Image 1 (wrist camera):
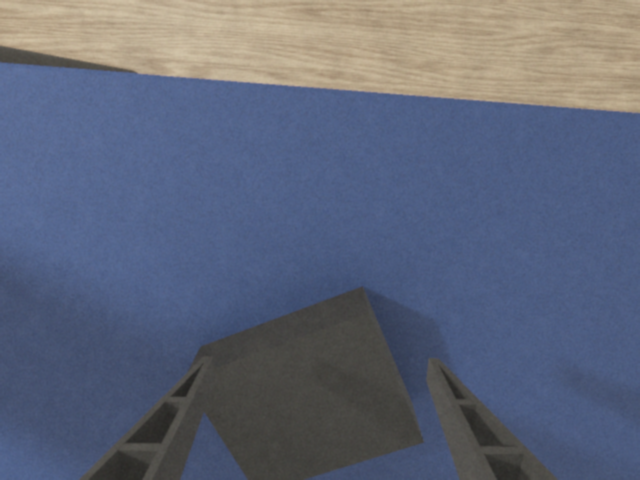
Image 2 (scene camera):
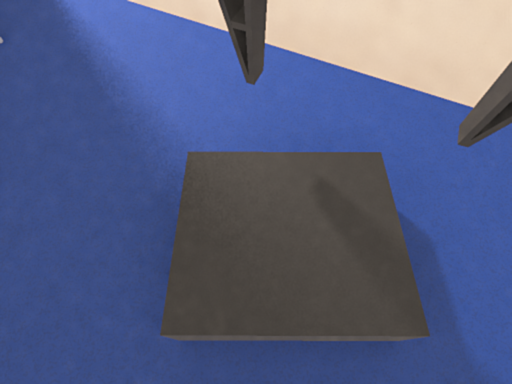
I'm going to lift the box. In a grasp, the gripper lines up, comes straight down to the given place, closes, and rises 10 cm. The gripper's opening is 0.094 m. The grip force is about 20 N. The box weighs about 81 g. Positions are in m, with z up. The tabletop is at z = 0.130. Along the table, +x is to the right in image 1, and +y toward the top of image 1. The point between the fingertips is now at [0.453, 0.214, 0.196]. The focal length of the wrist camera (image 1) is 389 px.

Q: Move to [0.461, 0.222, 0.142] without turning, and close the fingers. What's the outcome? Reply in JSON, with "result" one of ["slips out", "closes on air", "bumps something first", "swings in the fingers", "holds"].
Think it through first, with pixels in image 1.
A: Open fingertips: [252, 296] and [419, 297]
Their height above the table: 0.012 m
Way in: clear.
The fingers overlap it by 0.019 m from their tips.
They meet a corner or a slope.
That's too steep for friction to hold.
Answer: {"result": "slips out"}
